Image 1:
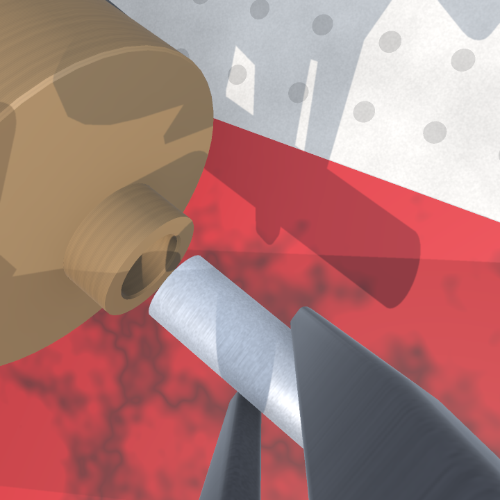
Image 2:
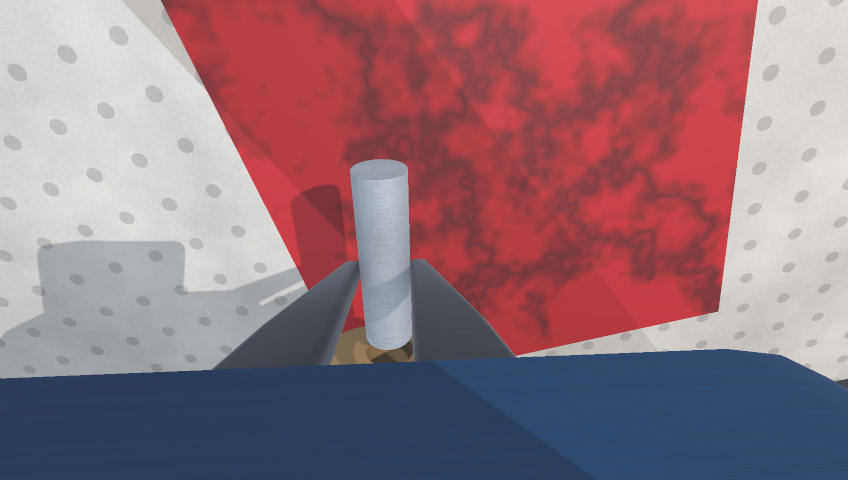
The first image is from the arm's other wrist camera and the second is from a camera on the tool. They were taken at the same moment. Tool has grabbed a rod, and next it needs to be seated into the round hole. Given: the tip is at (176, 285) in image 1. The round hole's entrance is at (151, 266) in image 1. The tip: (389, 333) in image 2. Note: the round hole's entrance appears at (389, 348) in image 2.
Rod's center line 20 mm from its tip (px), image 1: (239, 338)
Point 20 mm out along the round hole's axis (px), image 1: (213, 318)
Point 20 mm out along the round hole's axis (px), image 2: (387, 311)
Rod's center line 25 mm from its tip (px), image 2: (386, 283)
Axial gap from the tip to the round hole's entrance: 7.6 mm
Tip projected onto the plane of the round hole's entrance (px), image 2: (390, 346)
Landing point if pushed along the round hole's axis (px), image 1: (153, 266)
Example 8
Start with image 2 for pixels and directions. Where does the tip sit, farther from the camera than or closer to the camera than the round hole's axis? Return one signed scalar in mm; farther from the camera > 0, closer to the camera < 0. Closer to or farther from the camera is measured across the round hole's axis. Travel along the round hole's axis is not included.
1.0
